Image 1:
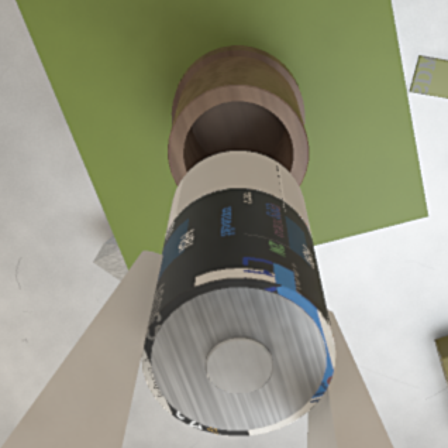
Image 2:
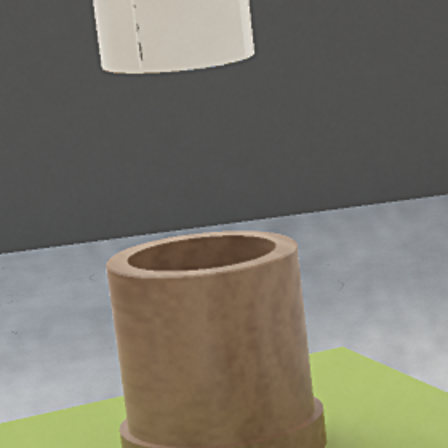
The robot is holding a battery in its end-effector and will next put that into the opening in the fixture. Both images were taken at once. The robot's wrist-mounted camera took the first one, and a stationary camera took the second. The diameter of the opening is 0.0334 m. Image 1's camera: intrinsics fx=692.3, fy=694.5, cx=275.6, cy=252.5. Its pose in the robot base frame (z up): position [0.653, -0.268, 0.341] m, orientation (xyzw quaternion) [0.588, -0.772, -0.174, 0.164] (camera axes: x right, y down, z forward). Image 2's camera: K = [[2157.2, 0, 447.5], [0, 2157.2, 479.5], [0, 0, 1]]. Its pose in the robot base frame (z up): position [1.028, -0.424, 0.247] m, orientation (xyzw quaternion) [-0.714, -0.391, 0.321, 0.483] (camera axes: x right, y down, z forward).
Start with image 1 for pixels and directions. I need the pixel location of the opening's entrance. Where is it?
[238, 155]

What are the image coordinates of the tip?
[238, 214]

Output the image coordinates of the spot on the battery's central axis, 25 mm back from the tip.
[239, 262]

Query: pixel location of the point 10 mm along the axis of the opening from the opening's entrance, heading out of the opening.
[238, 167]

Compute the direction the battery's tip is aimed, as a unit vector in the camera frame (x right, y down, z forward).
[-0.05, -0.46, 0.89]

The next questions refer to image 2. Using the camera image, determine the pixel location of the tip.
[178, 61]

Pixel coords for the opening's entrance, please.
[201, 252]

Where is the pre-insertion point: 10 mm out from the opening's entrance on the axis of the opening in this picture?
[196, 208]

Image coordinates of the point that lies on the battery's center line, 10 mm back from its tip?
[173, 14]

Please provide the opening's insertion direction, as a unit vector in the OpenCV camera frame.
[0.08, 0.94, 0.33]

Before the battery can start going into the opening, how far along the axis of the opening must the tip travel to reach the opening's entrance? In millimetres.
43 mm

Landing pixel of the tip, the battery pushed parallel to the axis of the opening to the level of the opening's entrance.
[201, 252]

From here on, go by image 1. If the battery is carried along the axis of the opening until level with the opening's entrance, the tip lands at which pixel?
[238, 155]

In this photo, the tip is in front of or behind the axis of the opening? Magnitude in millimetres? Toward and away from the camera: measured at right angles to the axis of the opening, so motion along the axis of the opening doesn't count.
0 mm
